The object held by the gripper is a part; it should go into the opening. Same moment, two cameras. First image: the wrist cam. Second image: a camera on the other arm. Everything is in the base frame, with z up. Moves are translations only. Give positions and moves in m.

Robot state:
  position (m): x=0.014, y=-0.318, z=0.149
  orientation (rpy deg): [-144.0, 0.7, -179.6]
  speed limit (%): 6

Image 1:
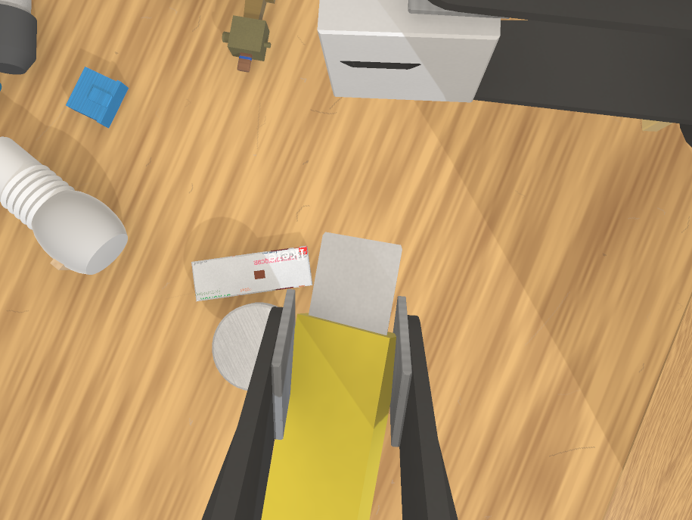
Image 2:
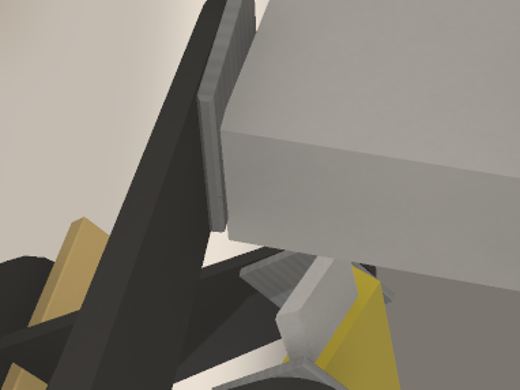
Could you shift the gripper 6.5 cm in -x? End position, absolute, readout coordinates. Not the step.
x=-0.051, y=-0.318, z=0.149
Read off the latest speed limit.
6%
